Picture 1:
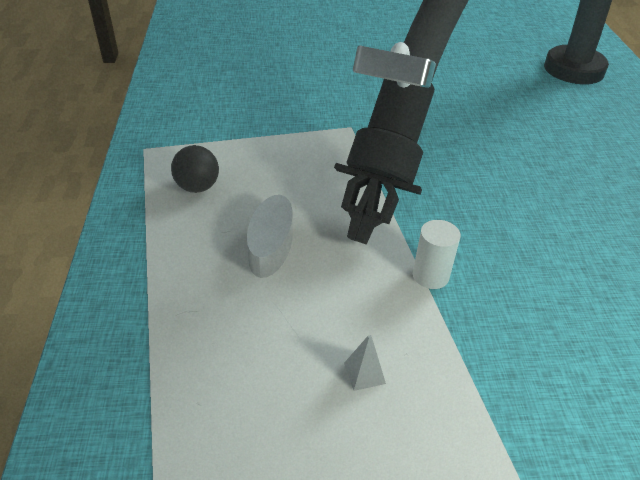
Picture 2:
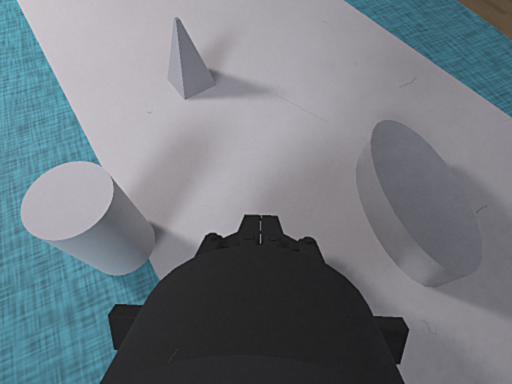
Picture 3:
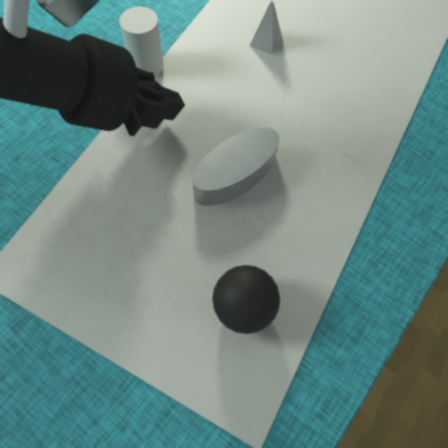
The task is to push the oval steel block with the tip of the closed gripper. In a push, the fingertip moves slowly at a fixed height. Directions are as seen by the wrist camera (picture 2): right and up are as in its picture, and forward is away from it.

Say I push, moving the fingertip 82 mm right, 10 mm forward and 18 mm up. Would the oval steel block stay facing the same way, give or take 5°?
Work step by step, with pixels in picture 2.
The push goes from (260, 233) to (405, 198).
In picture 2, it goes mostly right.
The center of mass is at (408, 199). Projected to the push's height, it's at (411, 196).
The push's line passes through the center of mass.
Pushing right, through the center of mass, slides it with almost no turn.
Answer: Yes.

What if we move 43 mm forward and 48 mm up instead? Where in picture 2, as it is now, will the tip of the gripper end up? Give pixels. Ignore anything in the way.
(259, 153)

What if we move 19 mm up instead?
(260, 198)

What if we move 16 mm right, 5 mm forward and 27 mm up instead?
(289, 183)

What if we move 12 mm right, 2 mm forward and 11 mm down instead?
(282, 253)
